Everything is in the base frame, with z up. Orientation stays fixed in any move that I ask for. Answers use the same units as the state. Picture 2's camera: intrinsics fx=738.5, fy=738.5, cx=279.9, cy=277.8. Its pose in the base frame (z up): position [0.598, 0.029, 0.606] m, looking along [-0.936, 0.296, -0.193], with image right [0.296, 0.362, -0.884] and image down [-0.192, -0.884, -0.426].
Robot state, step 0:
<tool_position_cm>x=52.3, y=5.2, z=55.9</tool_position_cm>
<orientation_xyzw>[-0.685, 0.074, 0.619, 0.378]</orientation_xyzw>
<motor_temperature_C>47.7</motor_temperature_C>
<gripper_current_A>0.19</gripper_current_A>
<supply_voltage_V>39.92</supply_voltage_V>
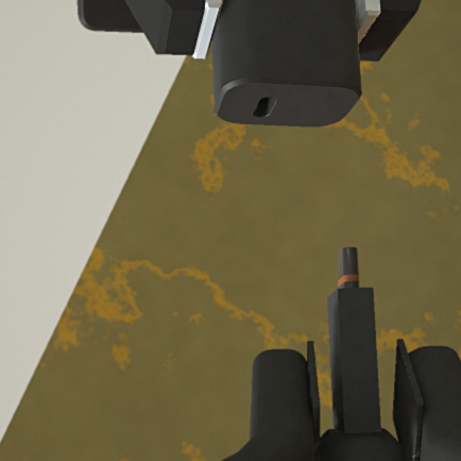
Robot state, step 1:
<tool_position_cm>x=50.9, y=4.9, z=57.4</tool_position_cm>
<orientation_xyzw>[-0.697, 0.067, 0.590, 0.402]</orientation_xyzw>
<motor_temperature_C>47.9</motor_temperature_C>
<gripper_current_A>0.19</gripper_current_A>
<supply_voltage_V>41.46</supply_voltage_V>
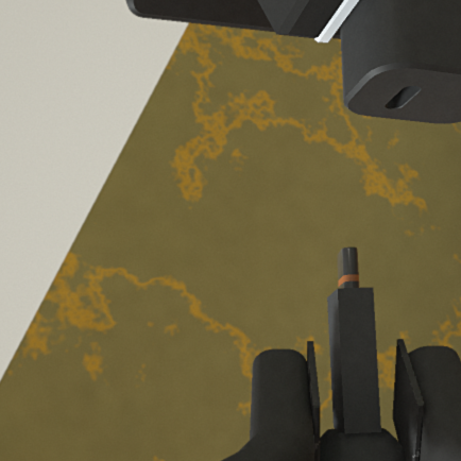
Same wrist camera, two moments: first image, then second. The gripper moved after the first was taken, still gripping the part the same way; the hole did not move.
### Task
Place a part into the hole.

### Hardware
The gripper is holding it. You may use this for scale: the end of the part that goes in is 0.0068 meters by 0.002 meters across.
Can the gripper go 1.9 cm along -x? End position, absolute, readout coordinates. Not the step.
x=49.0, y=4.9, z=57.4
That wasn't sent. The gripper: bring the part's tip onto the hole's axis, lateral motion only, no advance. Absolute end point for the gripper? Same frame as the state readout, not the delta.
x=51.1, y=5.2, z=56.7
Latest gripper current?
0.19 A
